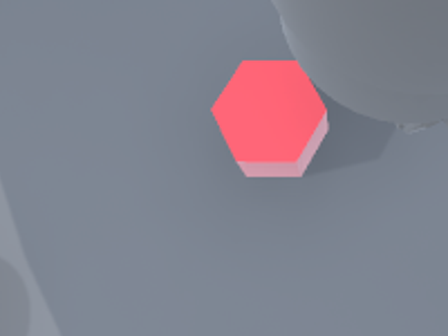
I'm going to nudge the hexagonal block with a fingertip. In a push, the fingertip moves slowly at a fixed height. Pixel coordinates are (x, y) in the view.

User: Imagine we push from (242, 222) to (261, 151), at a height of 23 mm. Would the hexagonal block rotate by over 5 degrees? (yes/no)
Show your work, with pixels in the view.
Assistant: In the view, it goes mostly up.
The center of mass is at (272, 120). Projected to the push's height, it's at (270, 115).
The push's line passes through the center of mass.
Pushing up, through the center of mass, slides it with almost no turn.
Answer: no
